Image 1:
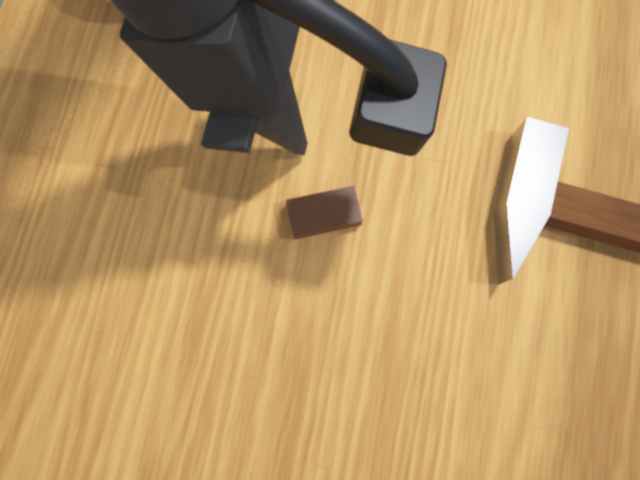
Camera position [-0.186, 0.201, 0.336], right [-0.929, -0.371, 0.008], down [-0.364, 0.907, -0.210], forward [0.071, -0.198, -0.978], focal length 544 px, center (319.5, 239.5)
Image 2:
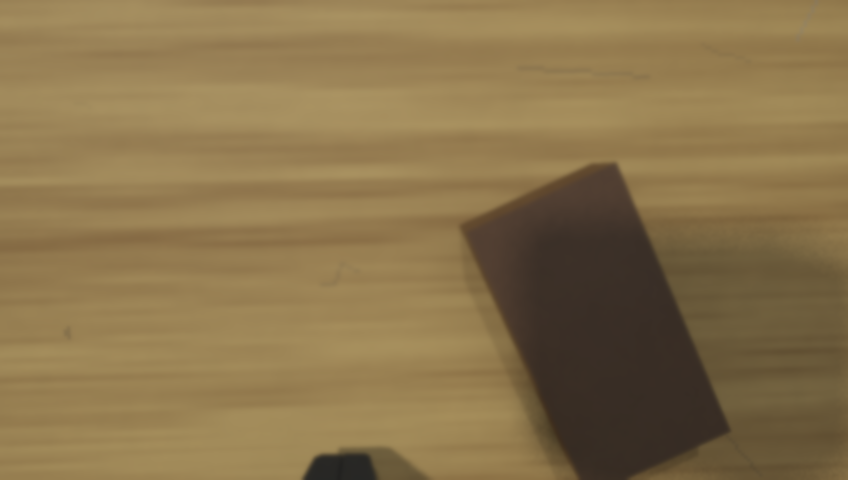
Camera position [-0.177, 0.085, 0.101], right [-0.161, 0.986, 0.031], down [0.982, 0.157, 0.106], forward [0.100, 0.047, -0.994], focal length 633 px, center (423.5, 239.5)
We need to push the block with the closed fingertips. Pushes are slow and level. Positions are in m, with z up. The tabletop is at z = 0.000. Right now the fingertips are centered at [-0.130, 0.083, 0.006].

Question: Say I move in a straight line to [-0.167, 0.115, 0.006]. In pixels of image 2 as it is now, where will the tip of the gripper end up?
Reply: [587, 269]

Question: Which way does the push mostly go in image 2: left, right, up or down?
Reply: right

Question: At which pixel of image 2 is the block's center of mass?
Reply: [589, 324]

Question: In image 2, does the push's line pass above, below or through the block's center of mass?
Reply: Above it

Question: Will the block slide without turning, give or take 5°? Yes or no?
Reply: No
